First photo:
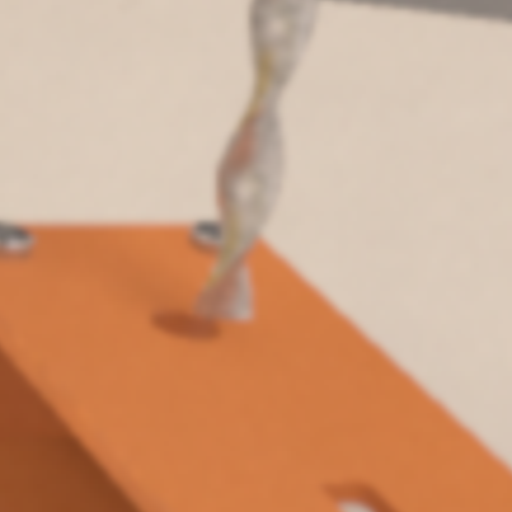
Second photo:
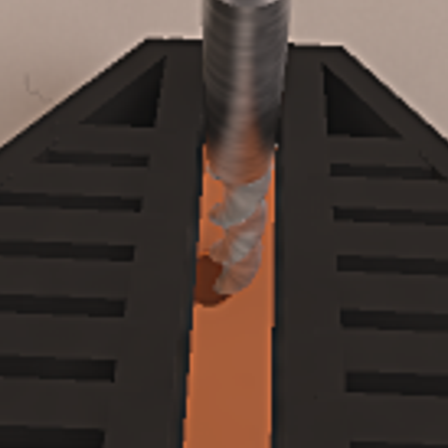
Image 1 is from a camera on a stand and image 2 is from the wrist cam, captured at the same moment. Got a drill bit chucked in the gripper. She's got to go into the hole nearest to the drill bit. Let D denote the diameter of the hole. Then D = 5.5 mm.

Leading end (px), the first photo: (221, 313)
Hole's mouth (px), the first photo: (186, 324)
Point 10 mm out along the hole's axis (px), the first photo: (210, 206)
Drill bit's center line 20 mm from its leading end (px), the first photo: (272, 64)
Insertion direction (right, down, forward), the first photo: [-0.13, 0.89, 0.44]
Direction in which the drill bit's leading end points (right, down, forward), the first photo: [-0.15, 0.93, 0.35]
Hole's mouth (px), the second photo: (208, 278)
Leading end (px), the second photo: (234, 276)
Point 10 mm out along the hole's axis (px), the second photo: (211, 264)
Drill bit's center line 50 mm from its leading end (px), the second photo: (242, 101)
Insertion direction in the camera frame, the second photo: [-0.05, 0.32, 0.95]
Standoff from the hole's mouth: 1.8 mm
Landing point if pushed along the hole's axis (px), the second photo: (233, 278)
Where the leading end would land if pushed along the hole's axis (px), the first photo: (217, 334)
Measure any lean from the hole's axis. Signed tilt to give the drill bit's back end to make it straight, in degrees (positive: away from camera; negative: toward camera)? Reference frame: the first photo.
-6°
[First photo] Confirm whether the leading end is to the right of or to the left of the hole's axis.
Right
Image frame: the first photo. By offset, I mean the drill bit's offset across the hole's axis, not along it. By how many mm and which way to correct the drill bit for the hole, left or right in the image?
2.4 mm left
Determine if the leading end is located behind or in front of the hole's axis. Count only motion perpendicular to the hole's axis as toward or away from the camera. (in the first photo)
In front
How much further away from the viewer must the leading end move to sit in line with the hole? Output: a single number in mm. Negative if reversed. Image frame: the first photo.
+0.8
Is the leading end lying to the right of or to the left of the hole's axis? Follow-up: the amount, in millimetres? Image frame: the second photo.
Right, 2.6 mm
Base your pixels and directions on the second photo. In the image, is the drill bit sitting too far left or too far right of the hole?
Right
